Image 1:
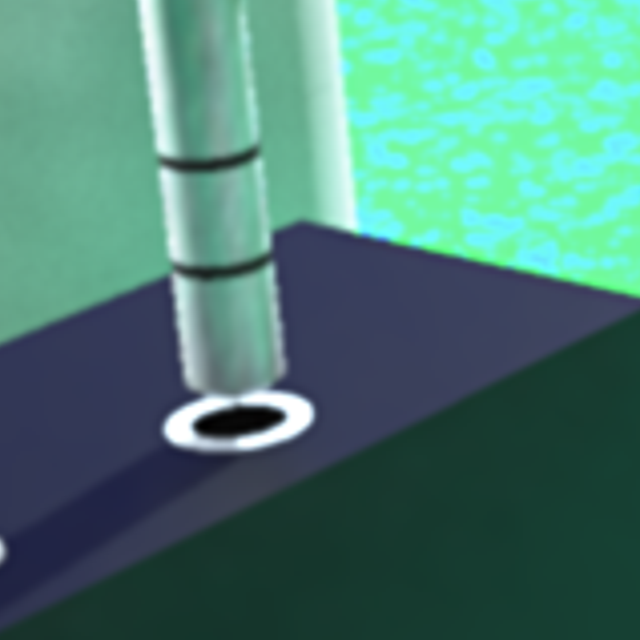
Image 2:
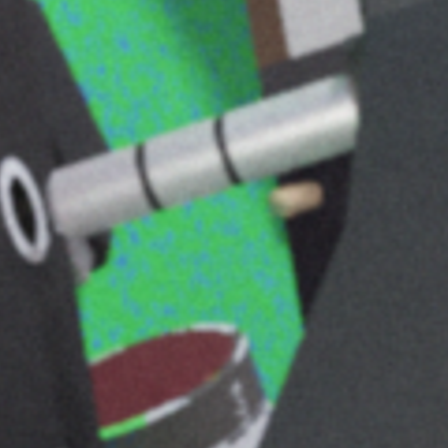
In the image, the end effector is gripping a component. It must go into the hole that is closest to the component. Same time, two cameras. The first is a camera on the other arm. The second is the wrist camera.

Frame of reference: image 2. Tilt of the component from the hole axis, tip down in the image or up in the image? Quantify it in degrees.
0°
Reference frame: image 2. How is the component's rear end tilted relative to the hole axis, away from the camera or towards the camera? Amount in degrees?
0°
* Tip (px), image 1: (237, 388)
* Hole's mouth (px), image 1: (239, 421)
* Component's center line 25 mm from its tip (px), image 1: (195, 35)
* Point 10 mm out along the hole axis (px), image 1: (224, 285)
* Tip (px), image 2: (56, 208)
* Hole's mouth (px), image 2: (23, 210)
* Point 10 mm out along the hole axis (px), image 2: (125, 176)
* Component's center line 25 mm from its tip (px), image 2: (314, 122)
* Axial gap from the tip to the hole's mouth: 2.8 mm
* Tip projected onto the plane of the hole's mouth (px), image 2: (27, 217)
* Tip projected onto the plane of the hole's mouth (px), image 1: (241, 426)
